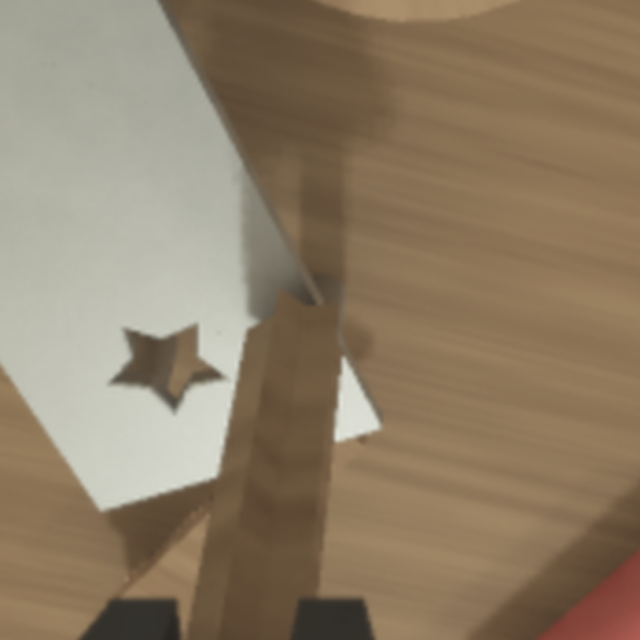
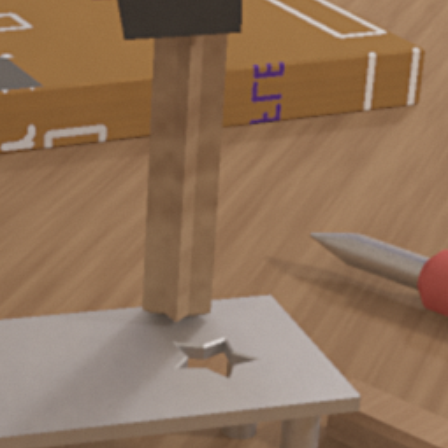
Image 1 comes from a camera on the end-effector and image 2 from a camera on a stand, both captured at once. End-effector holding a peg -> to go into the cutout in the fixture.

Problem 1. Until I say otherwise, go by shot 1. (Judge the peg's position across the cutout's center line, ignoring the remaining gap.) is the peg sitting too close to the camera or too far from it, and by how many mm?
too close to the camera, 8.0 mm
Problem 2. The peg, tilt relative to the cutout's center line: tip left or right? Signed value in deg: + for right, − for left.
0.3
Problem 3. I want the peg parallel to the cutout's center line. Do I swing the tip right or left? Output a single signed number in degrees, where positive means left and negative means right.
0.3
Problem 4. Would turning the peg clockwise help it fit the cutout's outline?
No.
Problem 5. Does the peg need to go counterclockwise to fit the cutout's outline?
Yes
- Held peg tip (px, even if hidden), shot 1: [299, 324]
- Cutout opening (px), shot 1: [165, 366]
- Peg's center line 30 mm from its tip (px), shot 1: [265, 558]
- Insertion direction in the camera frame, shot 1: [-0.04, -0.50, 0.86]
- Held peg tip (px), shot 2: [176, 310]
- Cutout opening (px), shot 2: [212, 356]
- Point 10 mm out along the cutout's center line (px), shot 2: [217, 288]
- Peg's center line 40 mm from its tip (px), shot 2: [190, 36]
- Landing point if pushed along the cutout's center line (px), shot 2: [176, 311]
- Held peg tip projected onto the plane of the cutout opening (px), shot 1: [299, 323]
